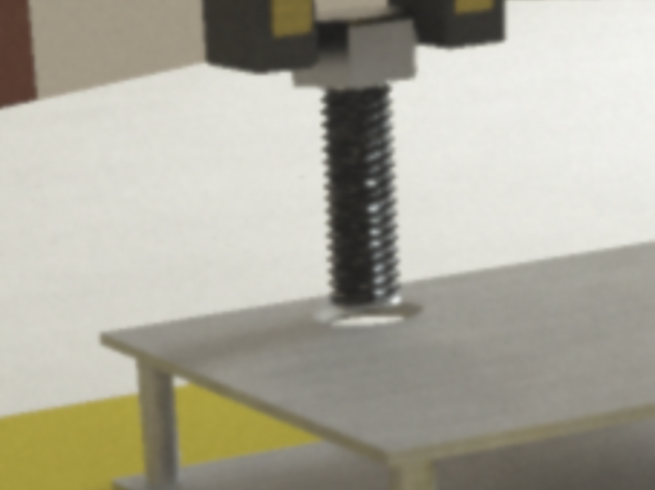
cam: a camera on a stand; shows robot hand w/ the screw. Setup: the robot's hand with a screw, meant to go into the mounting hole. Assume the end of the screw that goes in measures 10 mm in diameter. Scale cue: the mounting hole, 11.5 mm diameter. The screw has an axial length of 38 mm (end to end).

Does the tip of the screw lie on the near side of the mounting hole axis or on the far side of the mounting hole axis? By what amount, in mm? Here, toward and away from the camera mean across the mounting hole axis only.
0.1 mm to the near side
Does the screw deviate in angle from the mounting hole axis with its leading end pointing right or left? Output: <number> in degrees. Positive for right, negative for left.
0
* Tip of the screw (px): (365, 304)
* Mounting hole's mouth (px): (368, 313)
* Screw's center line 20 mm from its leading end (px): (358, 152)
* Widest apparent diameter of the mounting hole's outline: 87 px
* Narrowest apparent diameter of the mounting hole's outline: 17 px
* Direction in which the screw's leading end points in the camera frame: [0.09, 0.94, 0.34]
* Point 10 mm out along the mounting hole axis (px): (364, 238)
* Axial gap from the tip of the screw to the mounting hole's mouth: 1.3 mm
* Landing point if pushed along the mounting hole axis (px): (365, 313)
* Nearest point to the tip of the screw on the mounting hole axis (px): (367, 303)
